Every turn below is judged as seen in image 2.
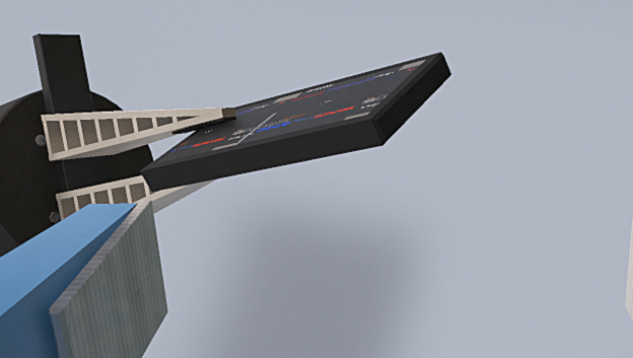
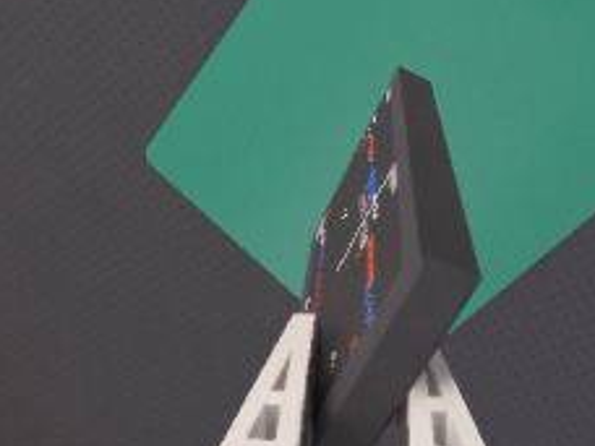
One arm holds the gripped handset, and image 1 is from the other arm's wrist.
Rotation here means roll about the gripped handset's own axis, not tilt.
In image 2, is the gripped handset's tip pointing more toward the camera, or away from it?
away

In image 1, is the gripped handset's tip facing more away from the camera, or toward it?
toward

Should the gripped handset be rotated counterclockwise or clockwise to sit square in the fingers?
counterclockwise
